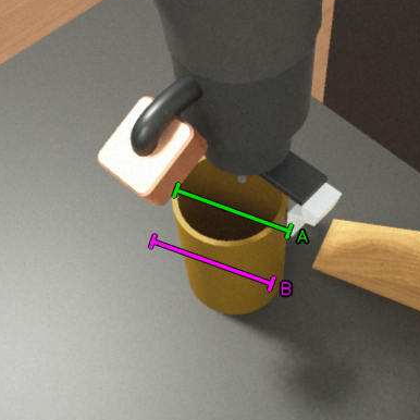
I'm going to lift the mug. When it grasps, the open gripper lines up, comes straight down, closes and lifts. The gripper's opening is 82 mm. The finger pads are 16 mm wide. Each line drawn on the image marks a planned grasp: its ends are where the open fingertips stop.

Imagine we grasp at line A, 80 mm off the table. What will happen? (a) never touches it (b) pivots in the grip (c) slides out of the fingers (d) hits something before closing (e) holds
e
